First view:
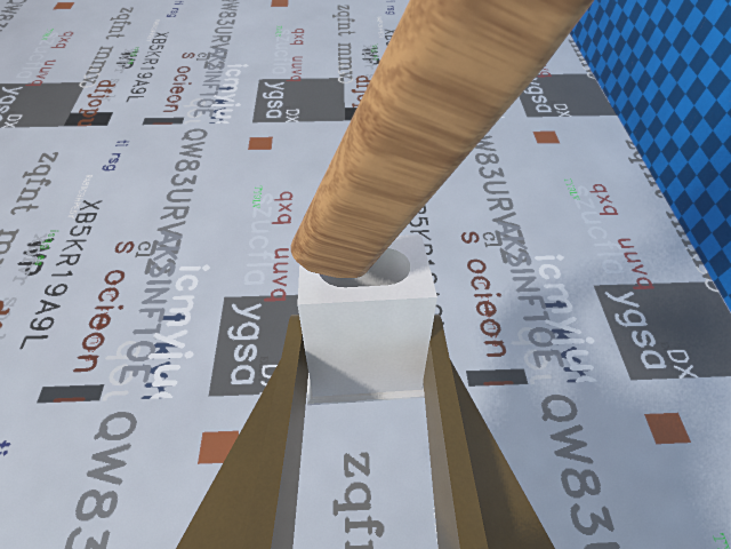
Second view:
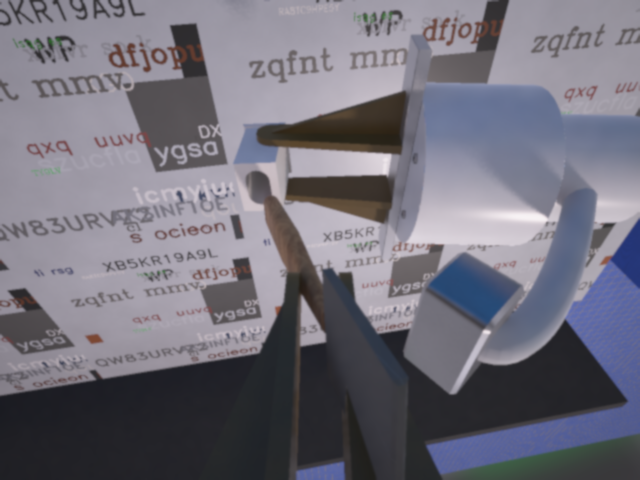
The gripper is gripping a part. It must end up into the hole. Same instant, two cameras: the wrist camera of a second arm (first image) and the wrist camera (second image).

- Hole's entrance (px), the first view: (364, 266)
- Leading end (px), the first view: (324, 264)
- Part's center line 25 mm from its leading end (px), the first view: (374, 191)
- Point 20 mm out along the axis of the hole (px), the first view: (364, 189)
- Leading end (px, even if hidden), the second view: (271, 209)
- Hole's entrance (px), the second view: (259, 188)
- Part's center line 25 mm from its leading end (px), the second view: (278, 224)
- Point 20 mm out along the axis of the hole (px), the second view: (252, 213)
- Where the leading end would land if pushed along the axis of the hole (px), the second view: (272, 201)
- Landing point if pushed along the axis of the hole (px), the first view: (326, 287)
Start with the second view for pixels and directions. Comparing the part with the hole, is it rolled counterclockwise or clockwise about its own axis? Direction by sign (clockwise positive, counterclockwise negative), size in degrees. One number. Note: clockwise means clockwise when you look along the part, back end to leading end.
3
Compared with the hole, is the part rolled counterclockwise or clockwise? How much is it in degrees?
3 deg clockwise
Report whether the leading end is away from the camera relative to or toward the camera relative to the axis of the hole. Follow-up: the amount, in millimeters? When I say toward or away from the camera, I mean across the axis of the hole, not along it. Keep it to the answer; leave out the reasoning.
6.1 mm away
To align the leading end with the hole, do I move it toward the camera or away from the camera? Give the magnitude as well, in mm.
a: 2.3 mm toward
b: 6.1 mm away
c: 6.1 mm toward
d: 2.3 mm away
c
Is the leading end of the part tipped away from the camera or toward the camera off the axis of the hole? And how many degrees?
26 deg away
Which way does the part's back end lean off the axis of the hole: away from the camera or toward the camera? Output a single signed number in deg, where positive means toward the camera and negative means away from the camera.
26
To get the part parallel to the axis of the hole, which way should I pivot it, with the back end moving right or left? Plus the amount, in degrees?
10 deg left
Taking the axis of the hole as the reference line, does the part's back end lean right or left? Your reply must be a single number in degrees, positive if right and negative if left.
10
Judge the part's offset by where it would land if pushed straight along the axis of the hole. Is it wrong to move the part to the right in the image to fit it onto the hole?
Yes
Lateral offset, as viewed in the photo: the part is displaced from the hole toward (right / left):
Right
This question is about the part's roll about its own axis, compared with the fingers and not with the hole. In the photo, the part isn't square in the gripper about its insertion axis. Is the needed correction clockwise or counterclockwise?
Clockwise
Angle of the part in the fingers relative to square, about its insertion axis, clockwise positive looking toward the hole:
-3°
